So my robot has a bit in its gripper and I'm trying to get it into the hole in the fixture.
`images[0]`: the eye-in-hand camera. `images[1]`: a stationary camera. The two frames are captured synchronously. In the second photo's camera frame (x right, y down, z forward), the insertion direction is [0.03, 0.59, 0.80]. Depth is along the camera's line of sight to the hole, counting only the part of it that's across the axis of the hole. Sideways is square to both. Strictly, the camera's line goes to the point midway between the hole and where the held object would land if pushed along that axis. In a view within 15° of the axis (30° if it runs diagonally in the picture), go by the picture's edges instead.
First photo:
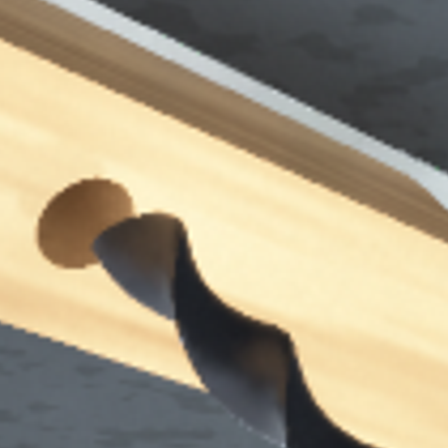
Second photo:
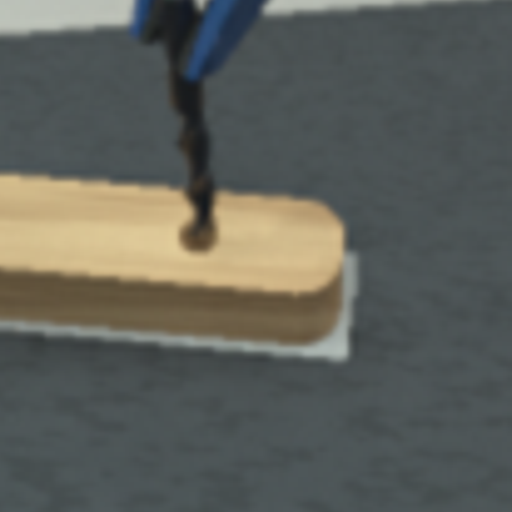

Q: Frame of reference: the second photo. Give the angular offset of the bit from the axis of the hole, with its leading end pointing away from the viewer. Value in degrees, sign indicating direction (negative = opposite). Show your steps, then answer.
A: If it were straight, the bit would be seen about 31° from end-on
It's seen about 30° from end-on
Its rear end leans 31 - 30 = 1° toward the viewer, so its leading end points away from the viewer
Answer: +1
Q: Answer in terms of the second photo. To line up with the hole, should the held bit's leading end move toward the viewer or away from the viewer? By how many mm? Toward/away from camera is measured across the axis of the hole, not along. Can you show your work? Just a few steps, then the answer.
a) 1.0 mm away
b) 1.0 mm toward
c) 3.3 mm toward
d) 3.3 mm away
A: The second photo: leading end at (202, 229), hole at (198, 235)
The first photo: leading end at (132, 233), hole at (85, 223)
Let g be the gap along the axis, d the offset away from the second photo's camera, and s the offset to the right in the second photo
s ≈ 0.8 mm
In the second photo it looks 1.2 mm out along the axis: 0.51 g + 0.86 d = 1.2
In the first photo it looks 2.3 mm across the axis (right is positive): -0.83 d - 0.56 s = 2.3
Solving: g = 7.9 mm, d = -3.3 mm
Answer: d
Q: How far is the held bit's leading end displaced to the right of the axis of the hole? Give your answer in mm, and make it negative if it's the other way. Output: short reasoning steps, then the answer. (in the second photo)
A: Leading end at (202, 229), hole at (198, 235)
Gap along the axis ≈ 8.0 mm
Pushed straight in, it lands at (203, 249)
Its miss has a component of 3.8 px to the right
Scale that way ≈ 4.98 px/mm
Offset = 3.8 / 4.98 = 0.8 mm
Answer: +0.8
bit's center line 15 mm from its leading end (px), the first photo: (218, 329)
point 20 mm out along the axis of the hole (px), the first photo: (188, 349)
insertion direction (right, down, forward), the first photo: [-0.58, -0.39, 0.71]
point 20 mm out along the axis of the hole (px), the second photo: (194, 182)
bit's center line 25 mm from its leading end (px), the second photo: (195, 161)
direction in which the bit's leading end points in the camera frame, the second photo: [0.05, 0.59, 0.81]
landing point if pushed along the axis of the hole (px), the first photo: (93, 187)
